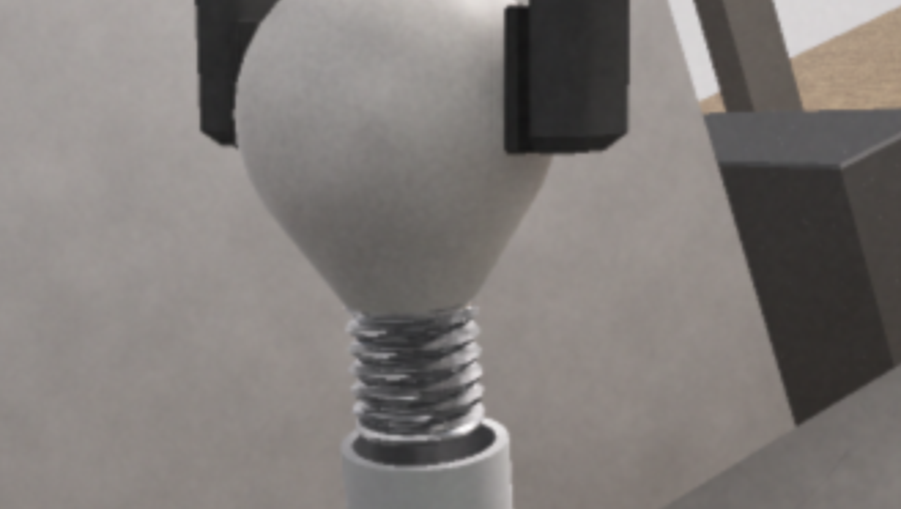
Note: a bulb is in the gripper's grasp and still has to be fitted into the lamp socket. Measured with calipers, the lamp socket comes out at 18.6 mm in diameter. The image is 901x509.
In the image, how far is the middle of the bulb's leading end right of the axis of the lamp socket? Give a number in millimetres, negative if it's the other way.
-0.5
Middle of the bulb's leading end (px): (419, 425)
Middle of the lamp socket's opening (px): (424, 440)
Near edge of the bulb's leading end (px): (421, 445)
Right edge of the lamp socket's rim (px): (496, 434)
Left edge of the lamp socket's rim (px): (352, 445)
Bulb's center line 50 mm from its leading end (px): (390, 26)
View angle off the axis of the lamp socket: 70°
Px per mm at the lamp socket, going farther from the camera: 2.6
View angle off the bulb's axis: 71°
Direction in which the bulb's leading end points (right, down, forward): [0.07, 0.97, 0.24]
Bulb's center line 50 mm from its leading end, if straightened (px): (389, 26)
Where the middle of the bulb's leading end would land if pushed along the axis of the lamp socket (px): (420, 441)
